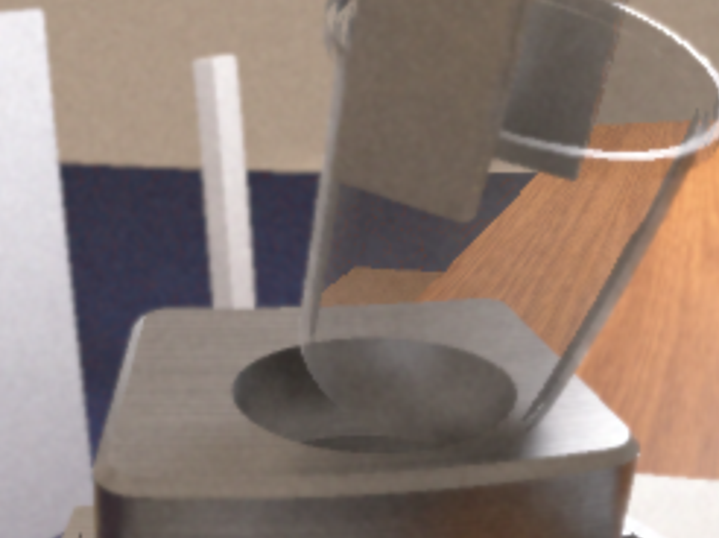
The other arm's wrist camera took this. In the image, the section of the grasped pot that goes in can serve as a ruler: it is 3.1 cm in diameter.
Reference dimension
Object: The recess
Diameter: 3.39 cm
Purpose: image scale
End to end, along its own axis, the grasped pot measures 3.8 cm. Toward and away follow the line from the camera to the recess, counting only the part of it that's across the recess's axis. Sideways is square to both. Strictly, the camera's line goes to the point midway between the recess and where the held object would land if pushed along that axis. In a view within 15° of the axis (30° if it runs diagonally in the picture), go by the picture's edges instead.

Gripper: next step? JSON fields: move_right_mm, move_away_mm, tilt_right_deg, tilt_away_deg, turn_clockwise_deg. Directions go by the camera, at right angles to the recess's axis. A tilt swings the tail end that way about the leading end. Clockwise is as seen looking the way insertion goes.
{"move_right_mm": -6.4, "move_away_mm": 2.8, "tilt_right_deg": -12, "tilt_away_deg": 22, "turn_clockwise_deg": 0}

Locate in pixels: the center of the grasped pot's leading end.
(433, 344)

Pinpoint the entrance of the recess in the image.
(374, 387)

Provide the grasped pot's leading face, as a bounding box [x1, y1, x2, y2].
[299, 258, 559, 450]

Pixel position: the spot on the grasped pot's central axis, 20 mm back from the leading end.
(485, 201)

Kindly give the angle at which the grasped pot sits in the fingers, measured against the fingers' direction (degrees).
23

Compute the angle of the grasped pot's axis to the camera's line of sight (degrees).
49

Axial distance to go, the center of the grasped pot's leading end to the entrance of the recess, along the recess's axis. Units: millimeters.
7 mm

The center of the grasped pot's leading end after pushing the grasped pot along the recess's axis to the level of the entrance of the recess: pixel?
(428, 398)

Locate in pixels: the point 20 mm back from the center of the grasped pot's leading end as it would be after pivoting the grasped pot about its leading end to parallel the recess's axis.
(441, 170)
